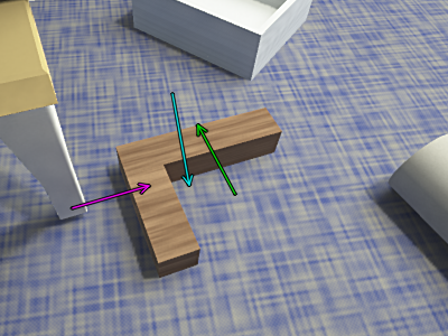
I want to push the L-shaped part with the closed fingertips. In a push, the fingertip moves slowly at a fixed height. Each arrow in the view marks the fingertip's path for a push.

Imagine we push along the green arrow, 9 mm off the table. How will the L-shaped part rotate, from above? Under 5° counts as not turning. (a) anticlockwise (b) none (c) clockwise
a
